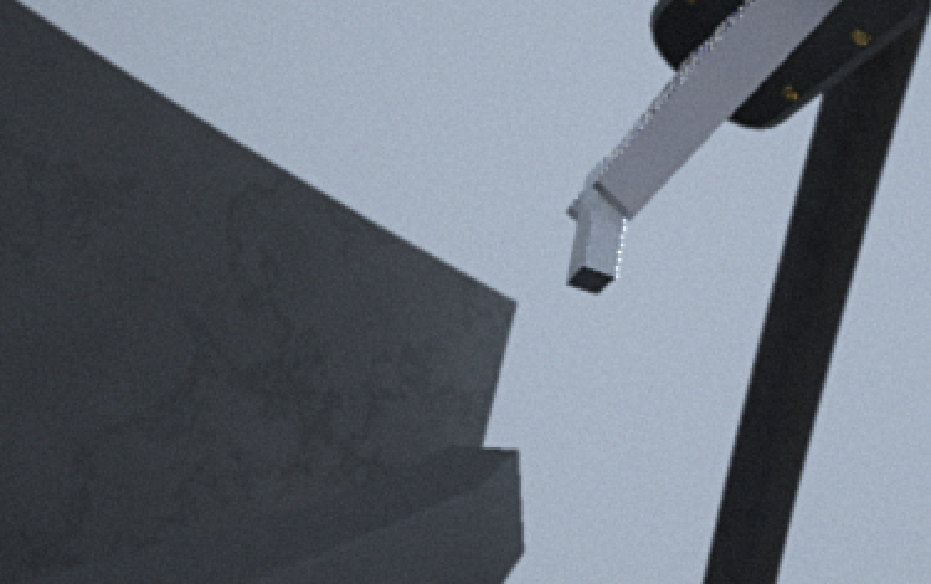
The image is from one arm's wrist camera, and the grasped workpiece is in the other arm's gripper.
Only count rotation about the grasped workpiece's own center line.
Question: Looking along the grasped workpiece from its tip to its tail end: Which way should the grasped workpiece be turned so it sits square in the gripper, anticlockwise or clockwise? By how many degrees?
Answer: 2.1° clockwise
